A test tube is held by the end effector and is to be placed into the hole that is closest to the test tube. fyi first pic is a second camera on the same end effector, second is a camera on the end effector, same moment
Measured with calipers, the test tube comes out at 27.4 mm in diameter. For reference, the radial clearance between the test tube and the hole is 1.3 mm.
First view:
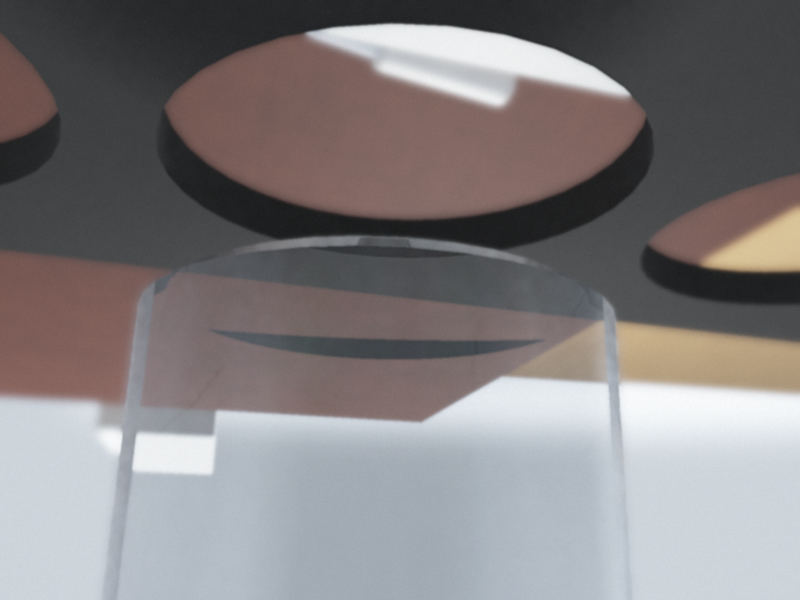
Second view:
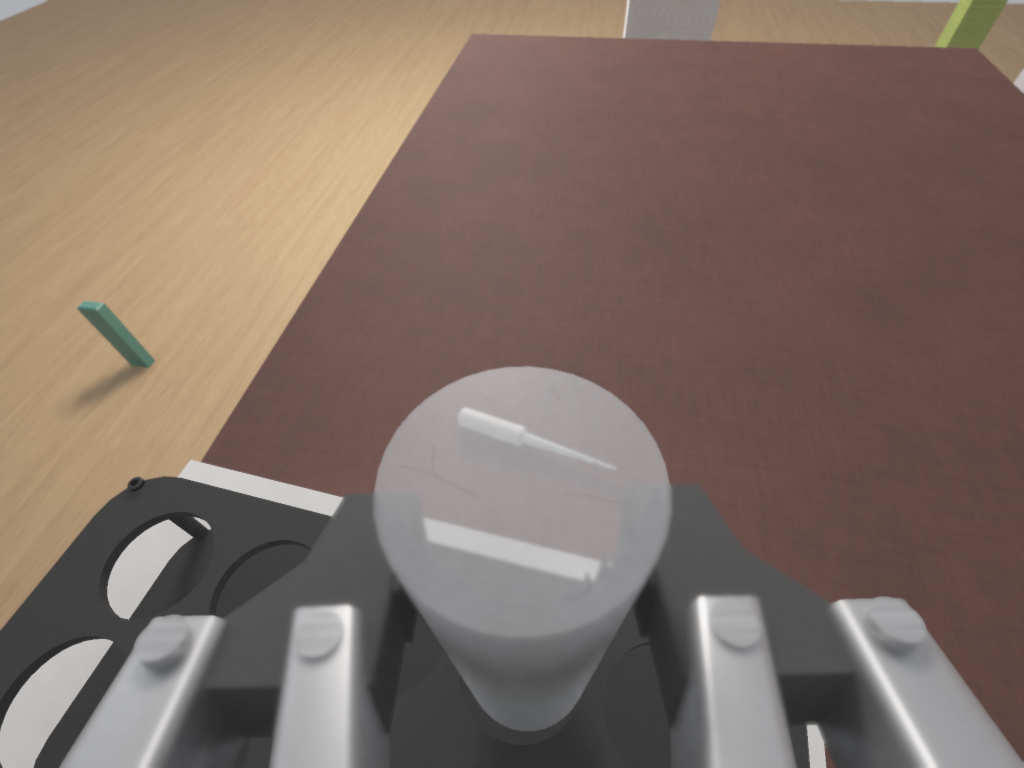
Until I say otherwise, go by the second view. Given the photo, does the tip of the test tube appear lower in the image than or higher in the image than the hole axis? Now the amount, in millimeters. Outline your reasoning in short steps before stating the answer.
Leading end at (526, 659), hole at (521, 669)
Gap along the axis ≈ 8.9 mm
Pushed straight in, it lands at (527, 666)
Its miss has a component of 2.5 px toward the top of the picture
Scale that way ≈ 4.65 px/mm
Offset = 2.5 / 4.65 = 0.5 mm
Answer: higher, 0.5 mm
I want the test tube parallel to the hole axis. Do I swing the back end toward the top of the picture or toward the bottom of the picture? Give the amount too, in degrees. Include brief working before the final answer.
Leading end at (526, 659)
50 mm back along its center line: (524, 596)
If it were straight, that would be at (524, 596)
The difference has a component of 0.0 px toward the top of the picture
At about 6.85 px/mm, that's 0.0 / 6.85 = 0.0 mm
Its back end leans asin(0.0 / 50) = 0° that way
Answer: 0°
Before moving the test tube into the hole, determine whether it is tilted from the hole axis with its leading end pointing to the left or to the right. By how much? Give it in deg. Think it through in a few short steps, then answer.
Leading end at (526, 659)
50 mm back along its center line: (524, 596)
If it were straight, that would be at (524, 596)
The difference has a component of 0.0 px to the left
At about 6.56 px/mm, that's 0.0 / 6.56 = 0.0 mm
Its back end leans asin(0.0 / 50) = 0° that way
Answer: 0°
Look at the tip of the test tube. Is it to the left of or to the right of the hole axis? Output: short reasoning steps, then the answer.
Leading end at (526, 659), hole at (521, 669)
Gap along the axis ≈ 8.9 mm
Pushed straight in, it lands at (527, 666)
Its miss has a component of 5.4 px to the right
Scale that way ≈ 4.11 px/mm
Offset = 5.4 / 4.11 = 1.3 mm
Answer: right
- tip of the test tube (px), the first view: (377, 312)
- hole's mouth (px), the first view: (403, 174)
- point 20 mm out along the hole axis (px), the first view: (395, 503)
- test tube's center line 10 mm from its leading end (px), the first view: (372, 483)
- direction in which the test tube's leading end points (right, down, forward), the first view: [0.02, -0.95, 0.30]
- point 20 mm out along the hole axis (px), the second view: (520, 652)
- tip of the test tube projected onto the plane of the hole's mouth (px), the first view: (382, 177)
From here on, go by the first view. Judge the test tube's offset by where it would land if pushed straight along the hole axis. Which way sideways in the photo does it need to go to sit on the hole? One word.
right
